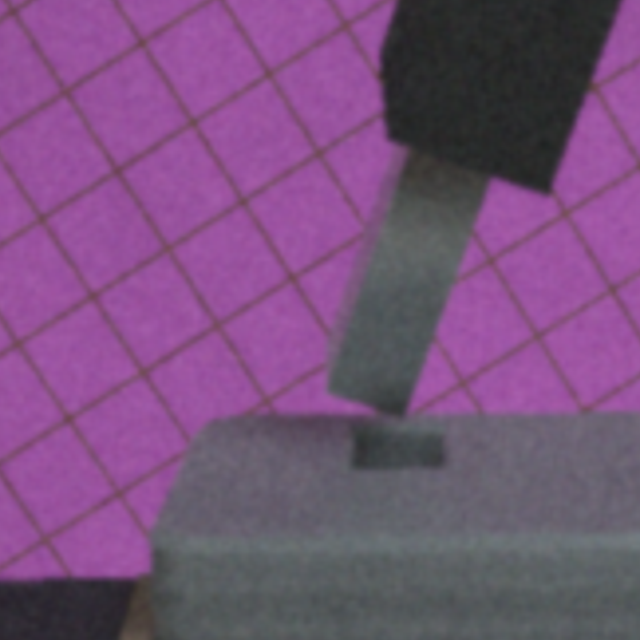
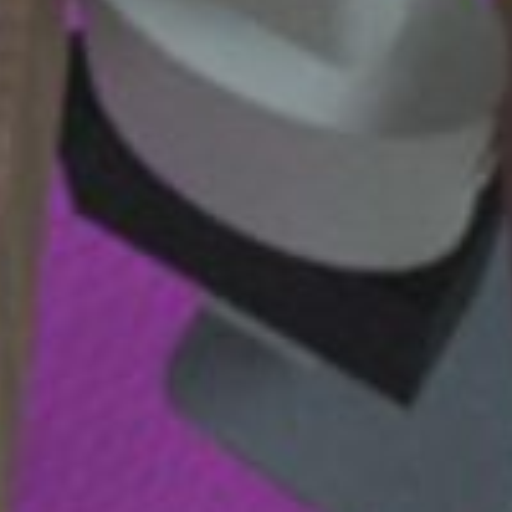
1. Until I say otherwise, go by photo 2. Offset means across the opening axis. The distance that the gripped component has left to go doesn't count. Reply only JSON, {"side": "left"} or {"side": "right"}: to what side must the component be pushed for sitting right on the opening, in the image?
{"side": "right"}

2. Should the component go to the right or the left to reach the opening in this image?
The right

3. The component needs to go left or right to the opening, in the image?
Right

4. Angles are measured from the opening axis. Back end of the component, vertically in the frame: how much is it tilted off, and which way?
14°, up

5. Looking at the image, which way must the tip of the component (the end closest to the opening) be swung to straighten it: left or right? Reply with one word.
right
